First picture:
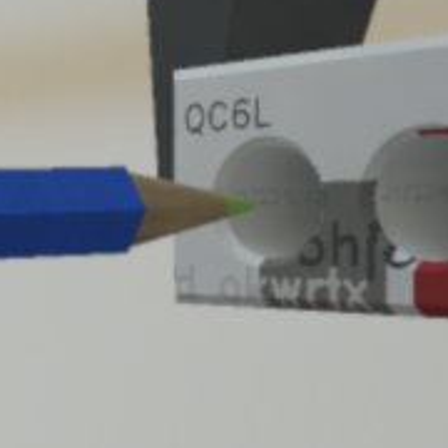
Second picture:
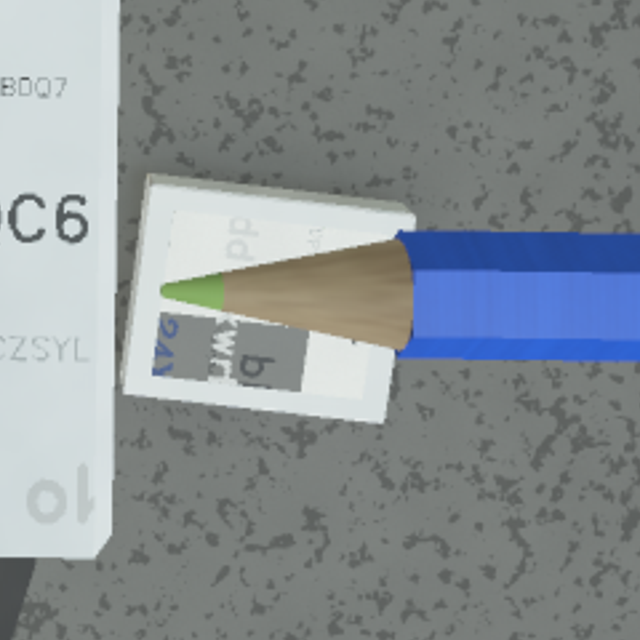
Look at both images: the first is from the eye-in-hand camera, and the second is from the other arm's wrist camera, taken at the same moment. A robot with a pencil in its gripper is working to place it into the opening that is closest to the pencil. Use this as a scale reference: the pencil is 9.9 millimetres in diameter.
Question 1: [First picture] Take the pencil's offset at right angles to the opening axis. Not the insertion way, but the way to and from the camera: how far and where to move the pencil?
2.3 mm farther from the camera
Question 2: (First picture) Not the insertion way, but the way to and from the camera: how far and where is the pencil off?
2.3 mm too close to the camera
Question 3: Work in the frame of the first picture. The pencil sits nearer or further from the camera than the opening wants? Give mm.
Nearer, 2.3 mm.
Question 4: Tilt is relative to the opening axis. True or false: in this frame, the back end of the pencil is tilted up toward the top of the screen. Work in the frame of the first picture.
False
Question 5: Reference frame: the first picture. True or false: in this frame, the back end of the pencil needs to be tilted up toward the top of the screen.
True
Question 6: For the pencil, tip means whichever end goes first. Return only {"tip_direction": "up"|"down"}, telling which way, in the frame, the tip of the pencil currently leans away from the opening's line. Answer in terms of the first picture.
{"tip_direction": "up"}
